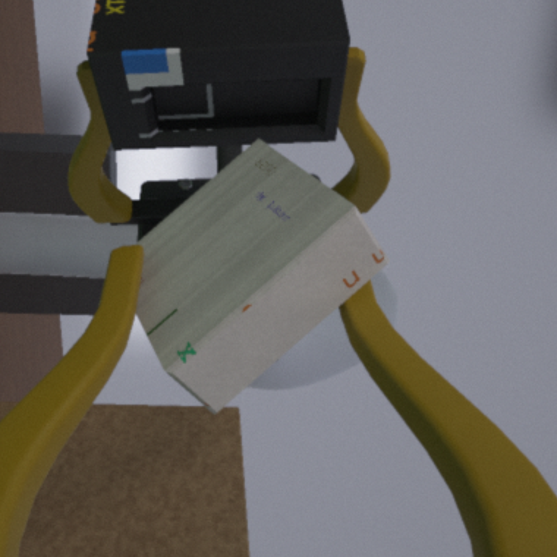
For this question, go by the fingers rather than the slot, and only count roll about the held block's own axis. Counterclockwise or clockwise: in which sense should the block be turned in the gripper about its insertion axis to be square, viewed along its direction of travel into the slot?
Clockwise
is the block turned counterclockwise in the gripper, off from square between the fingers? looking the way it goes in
yes
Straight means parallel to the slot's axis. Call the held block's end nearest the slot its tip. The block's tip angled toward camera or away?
away
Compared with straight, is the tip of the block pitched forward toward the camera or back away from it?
The tip is pitched back away from the camera.
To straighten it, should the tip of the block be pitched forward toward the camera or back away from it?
The tip should be pitched forward toward the camera.
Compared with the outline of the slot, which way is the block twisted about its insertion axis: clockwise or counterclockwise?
It's twisted counterclockwise.
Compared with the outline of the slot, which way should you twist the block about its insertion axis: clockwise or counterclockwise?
Twist it clockwise.
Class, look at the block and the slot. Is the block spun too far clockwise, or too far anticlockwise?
anticlockwise
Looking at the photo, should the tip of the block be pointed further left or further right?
It should be pointed further right.
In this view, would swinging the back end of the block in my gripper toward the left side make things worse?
No
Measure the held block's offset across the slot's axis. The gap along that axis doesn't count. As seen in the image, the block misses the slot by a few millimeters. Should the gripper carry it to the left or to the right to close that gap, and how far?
To the right, 9 mm
